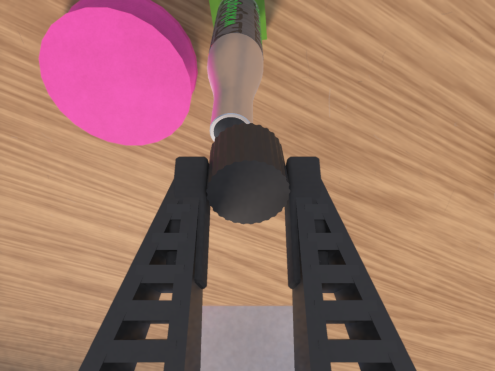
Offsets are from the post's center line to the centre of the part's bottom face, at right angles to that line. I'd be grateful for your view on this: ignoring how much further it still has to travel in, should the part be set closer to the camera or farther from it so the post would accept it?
farther
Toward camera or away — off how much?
1.3 mm toward the camera.
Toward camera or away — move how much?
1.3 mm away from the camera.
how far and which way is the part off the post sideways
3.9 mm right
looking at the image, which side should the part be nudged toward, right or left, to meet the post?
left
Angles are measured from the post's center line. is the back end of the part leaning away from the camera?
no
